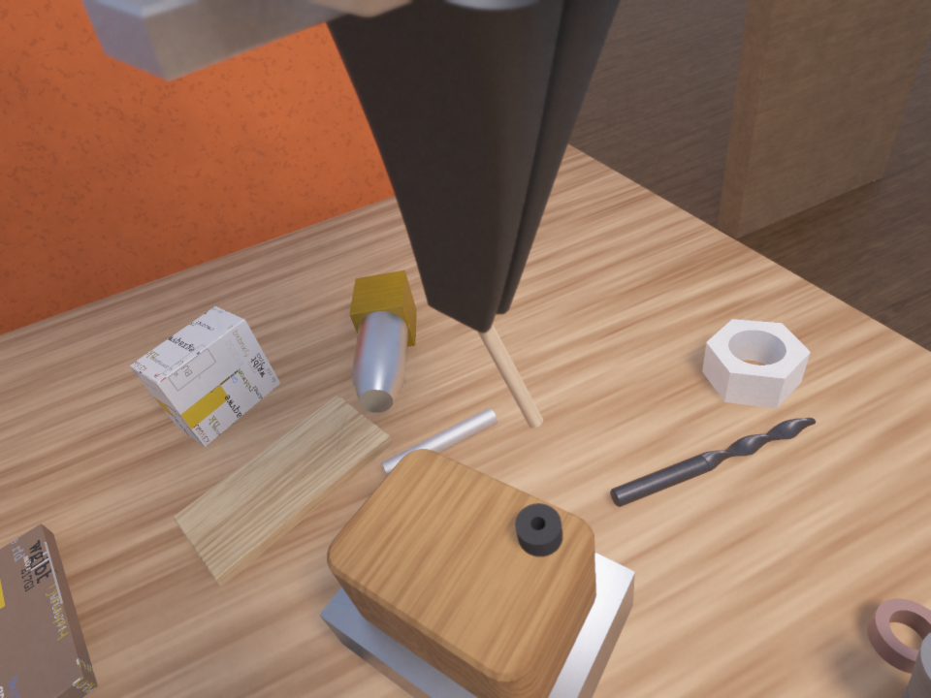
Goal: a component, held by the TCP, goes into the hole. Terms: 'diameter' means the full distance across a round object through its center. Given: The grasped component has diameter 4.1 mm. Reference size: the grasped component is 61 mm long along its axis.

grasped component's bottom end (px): (536, 422)
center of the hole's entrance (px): (538, 523)
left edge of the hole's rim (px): (530, 524)
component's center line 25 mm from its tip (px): (495, 346)
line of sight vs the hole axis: 31°
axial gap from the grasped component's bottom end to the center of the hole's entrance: 35.7 mm
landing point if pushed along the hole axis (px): (546, 498)
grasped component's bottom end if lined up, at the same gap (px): (525, 448)
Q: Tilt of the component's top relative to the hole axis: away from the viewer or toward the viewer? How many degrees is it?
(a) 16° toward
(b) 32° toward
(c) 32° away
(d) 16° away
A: d
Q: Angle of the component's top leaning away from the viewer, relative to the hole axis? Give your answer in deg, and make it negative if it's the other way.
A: 16
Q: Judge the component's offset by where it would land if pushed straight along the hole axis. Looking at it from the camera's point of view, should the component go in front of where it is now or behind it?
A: front
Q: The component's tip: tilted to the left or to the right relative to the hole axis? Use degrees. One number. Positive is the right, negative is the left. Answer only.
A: 17
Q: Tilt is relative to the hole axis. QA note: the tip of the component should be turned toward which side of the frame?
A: Left
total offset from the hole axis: 8.8 mm
